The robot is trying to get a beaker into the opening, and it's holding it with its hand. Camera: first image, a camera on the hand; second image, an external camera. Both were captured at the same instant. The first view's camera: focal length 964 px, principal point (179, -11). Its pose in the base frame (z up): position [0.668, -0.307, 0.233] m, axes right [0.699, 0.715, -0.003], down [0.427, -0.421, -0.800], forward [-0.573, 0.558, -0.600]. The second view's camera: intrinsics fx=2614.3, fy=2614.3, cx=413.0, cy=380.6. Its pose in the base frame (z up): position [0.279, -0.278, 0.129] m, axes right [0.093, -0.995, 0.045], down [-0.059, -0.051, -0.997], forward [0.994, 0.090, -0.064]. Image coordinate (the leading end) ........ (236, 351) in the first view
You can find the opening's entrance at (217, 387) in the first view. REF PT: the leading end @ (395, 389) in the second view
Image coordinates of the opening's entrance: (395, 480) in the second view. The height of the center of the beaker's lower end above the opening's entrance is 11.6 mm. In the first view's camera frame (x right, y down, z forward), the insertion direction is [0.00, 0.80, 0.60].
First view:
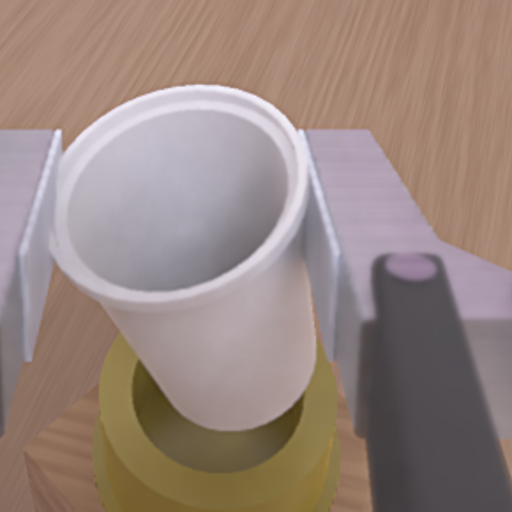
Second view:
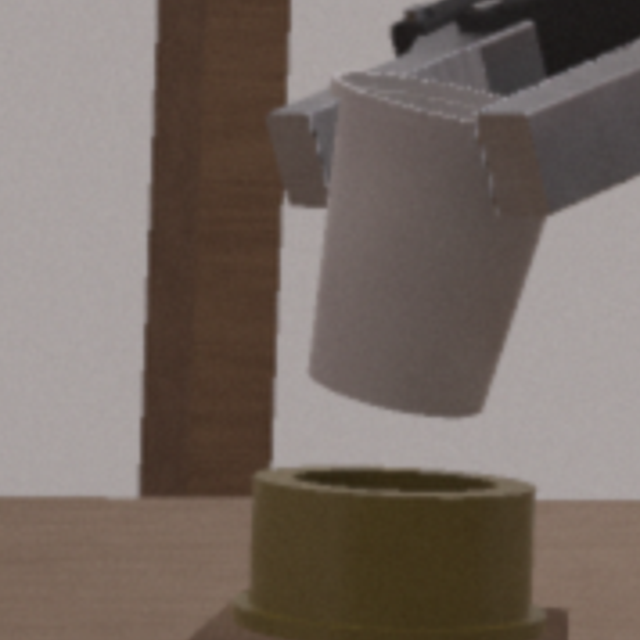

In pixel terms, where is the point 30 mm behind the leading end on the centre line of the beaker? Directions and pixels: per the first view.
(187, 224)
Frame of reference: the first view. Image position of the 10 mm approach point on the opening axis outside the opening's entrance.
(219, 349)
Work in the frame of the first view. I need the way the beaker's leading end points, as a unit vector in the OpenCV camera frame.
[0.24, 0.76, 0.60]
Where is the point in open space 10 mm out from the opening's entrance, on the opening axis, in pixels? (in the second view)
(398, 403)
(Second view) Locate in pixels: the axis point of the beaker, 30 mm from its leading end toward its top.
(445, 165)
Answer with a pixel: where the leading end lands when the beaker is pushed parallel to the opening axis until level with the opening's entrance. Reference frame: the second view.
(391, 478)
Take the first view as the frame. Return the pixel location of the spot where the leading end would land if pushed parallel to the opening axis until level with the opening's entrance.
(233, 395)
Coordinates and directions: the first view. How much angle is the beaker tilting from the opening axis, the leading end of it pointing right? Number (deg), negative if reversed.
14
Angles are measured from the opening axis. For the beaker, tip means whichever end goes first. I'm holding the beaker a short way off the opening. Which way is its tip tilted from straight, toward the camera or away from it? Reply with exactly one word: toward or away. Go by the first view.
away
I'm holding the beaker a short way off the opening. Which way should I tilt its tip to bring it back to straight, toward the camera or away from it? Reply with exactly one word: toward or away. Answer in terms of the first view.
toward
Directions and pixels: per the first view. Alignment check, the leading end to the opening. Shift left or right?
left
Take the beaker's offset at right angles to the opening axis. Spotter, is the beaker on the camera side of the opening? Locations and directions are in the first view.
Yes
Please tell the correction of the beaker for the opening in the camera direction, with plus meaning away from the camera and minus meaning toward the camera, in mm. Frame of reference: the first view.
+1.2 mm
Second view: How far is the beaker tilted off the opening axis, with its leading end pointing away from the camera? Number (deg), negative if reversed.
10
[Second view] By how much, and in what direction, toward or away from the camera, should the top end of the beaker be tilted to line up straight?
10° away from the camera
